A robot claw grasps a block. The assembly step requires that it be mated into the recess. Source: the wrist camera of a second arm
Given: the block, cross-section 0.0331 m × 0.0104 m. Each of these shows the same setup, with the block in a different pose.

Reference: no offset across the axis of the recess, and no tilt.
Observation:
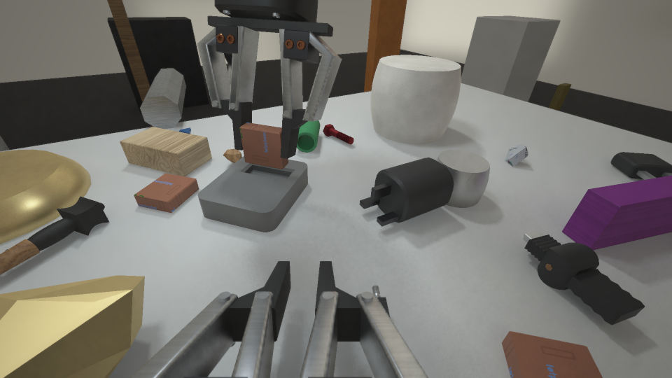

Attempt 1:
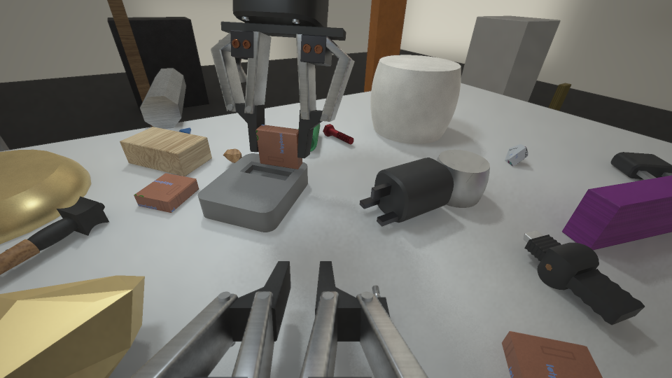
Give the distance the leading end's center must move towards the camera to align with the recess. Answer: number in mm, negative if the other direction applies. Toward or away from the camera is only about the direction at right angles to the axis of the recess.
+3
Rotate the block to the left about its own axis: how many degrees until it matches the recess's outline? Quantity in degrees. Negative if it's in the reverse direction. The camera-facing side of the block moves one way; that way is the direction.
+3.1
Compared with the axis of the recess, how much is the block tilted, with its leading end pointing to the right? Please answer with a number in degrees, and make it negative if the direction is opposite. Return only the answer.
0.0
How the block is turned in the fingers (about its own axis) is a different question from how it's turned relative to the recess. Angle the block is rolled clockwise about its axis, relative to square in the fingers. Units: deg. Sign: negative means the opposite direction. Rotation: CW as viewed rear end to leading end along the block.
+2.3
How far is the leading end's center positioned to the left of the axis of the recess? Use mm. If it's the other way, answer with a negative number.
-12
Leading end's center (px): [281, 164]
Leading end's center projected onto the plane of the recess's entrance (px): [281, 167]
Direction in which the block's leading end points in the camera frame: [-0.03, 0.83, 0.56]
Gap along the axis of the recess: 3 mm

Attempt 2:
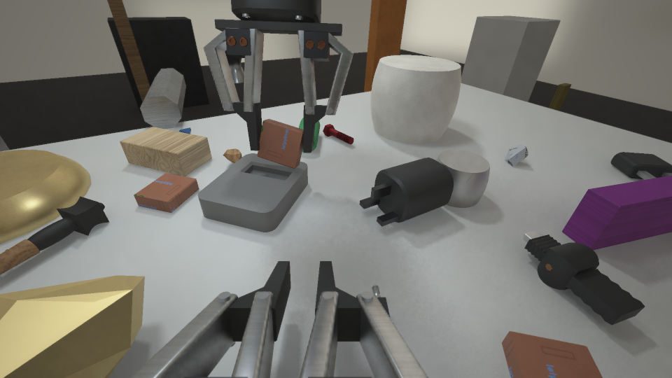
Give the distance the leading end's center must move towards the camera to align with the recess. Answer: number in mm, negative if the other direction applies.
+4
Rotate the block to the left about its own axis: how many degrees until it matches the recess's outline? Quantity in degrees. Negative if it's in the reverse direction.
+3.1
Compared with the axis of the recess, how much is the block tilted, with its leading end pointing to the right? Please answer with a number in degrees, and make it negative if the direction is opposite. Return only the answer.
-15.2
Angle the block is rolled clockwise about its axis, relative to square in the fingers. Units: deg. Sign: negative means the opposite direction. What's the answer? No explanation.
+10.6
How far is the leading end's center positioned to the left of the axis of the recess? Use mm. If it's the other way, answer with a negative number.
-9
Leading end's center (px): [278, 161]
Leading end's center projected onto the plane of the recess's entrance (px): [278, 167]
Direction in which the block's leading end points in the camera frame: [-0.25, 0.89, 0.38]
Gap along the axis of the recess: 5 mm

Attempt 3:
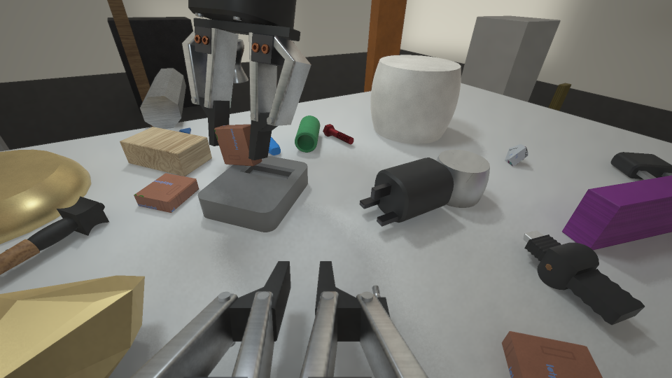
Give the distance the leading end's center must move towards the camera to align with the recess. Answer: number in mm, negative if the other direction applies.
+9
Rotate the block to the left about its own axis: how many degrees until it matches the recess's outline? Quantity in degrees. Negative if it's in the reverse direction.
-12.8
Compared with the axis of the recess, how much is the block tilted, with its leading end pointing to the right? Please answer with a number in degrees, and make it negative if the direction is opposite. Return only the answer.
+6.5
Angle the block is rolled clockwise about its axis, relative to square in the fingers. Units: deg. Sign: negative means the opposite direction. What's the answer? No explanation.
+0.4
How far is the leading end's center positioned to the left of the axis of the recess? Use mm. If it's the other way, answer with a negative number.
+18
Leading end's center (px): [243, 163]
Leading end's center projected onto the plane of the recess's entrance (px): [244, 168]
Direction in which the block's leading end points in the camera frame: [0.15, 0.91, 0.39]
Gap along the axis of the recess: 4 mm

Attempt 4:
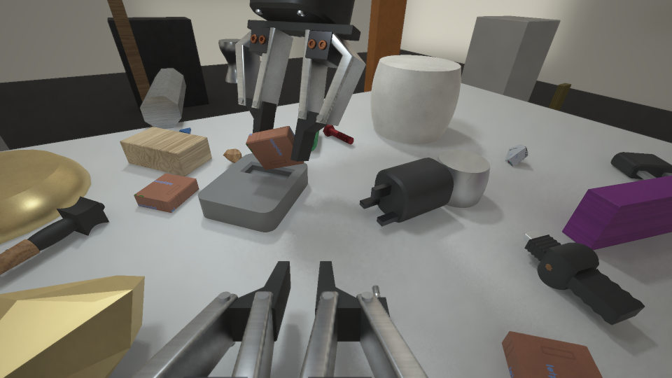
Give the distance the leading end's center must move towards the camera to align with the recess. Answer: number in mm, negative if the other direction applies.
-7
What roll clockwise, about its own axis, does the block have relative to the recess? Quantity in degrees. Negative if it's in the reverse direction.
-9.9
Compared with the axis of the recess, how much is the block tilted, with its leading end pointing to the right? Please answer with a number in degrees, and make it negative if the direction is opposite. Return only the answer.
+22.8
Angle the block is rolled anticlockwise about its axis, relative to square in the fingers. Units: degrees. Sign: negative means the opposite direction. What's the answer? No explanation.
+25.3
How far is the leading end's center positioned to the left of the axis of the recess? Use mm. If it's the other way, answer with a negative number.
-15
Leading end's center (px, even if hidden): [285, 162]
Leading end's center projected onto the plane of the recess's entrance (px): [286, 173]
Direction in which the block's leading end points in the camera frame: [0.31, 0.59, 0.75]
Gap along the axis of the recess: 10 mm

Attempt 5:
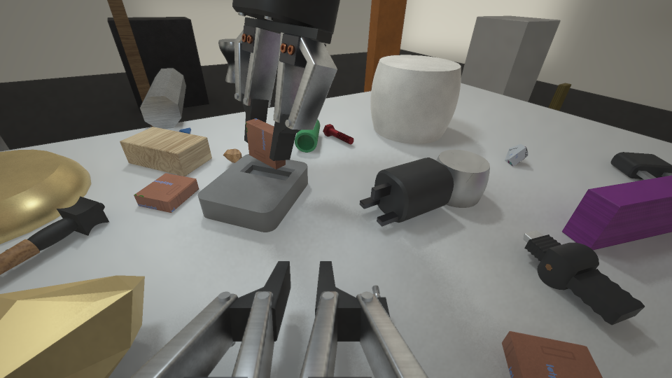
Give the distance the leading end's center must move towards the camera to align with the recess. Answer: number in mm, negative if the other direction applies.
+8
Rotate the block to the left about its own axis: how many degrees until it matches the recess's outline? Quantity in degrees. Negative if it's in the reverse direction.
-21.5
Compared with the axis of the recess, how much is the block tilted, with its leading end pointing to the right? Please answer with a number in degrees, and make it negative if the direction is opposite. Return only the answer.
-2.2
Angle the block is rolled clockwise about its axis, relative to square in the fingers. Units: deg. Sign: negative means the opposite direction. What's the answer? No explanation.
-9.6
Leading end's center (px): [267, 160]
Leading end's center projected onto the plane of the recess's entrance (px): [267, 165]
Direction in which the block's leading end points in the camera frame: [-0.07, 0.82, 0.57]
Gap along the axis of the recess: 5 mm

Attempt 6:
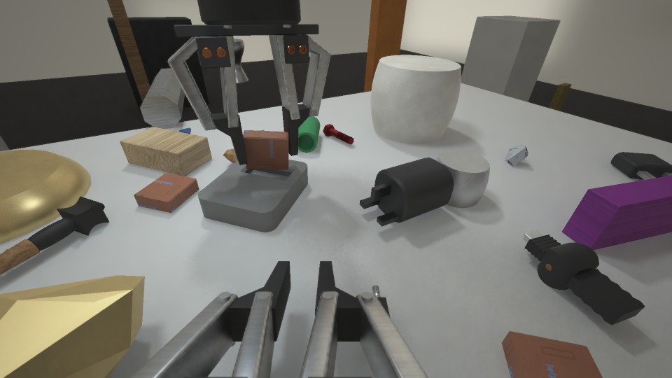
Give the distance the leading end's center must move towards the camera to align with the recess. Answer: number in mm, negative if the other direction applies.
+2
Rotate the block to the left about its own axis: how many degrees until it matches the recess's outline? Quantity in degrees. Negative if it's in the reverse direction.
+23.2
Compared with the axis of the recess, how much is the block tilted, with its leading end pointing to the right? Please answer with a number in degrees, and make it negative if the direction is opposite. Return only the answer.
-2.2
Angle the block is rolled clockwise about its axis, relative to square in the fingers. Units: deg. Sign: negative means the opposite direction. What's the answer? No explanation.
+18.9
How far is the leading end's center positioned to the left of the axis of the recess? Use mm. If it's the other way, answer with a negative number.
-1
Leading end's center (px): [268, 165]
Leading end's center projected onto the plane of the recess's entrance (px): [268, 169]
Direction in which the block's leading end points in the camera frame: [-0.11, 0.71, 0.69]
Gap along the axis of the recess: 3 mm
